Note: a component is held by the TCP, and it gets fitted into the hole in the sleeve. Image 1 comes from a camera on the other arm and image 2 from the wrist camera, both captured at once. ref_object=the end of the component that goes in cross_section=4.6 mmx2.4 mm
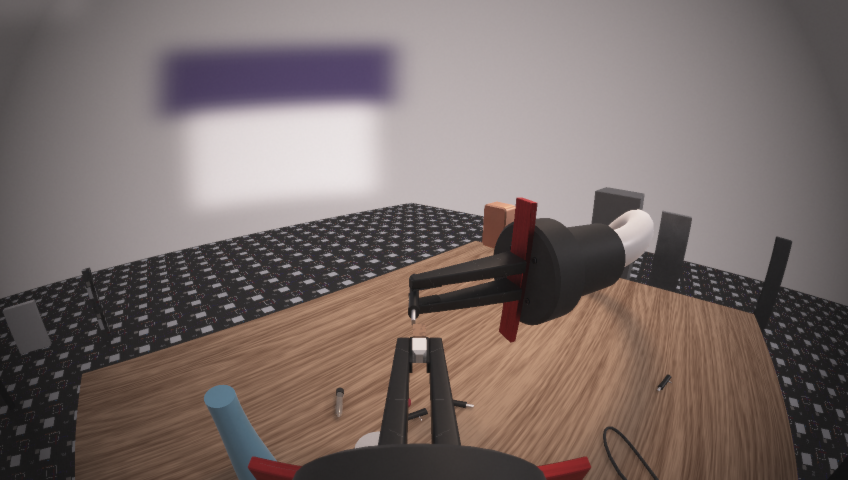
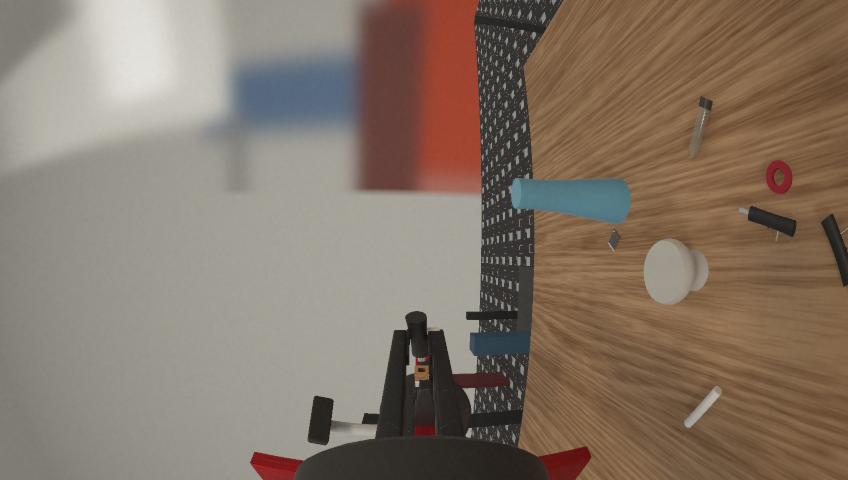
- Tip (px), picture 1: (413, 322)
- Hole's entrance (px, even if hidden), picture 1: (419, 330)
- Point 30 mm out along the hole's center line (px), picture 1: (419, 302)
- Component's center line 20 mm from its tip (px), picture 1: (413, 303)
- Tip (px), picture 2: (421, 360)
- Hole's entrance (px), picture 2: (421, 369)
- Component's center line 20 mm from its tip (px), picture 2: (419, 345)
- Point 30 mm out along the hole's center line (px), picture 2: (421, 348)
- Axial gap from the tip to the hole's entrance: 7.6 mm
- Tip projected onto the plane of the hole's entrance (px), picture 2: (422, 365)
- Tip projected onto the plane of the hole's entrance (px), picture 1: (413, 330)
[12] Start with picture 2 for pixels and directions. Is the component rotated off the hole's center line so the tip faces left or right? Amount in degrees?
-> 3° right
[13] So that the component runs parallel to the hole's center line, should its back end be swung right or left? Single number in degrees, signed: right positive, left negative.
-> 3
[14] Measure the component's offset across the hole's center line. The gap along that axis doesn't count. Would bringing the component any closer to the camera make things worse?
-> No
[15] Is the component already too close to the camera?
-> No
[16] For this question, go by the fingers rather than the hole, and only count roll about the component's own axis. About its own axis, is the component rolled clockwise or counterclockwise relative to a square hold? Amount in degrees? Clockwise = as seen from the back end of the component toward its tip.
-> Unclear from this view: probably between 18° clockwise and 14° counterclockwise. A closer look or another angle would help.
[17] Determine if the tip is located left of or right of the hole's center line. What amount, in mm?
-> 0.2 mm right
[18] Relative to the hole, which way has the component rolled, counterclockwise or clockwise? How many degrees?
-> Can't tell exactly from this view: probably between 9° clockwise and 23° counterclockwise. A closer look or another angle would help.
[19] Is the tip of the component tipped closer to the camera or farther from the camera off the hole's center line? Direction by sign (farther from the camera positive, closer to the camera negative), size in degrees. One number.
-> 0
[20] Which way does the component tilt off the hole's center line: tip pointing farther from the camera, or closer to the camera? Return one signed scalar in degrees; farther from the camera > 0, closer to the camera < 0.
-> 0
